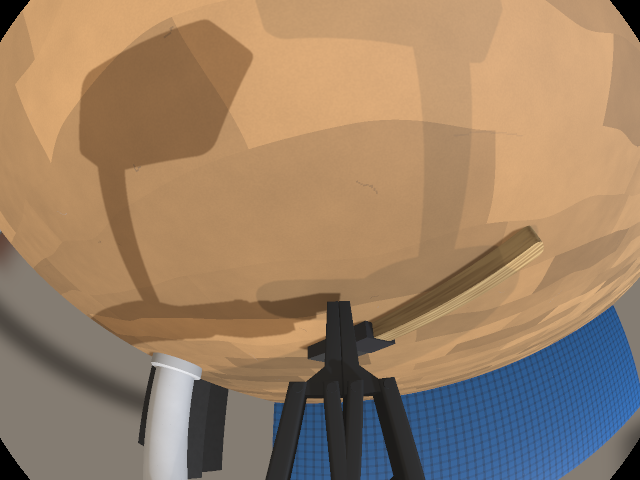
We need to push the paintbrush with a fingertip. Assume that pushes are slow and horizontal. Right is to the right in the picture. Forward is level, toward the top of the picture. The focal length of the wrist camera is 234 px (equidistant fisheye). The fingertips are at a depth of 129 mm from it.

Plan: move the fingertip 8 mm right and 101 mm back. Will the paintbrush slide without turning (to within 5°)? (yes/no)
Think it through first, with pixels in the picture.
The push goes from (337, 309) to (339, 356).
In the picture, it goes mostly down.
The center of mass is at (394, 326).
The push's line passes left of the center of mass.
Pushing down, left of the center of mass, turns it counterclockwise.
Answer: no

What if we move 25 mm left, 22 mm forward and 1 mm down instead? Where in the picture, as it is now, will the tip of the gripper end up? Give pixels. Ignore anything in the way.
(289, 286)

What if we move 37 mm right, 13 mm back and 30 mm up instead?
(401, 360)
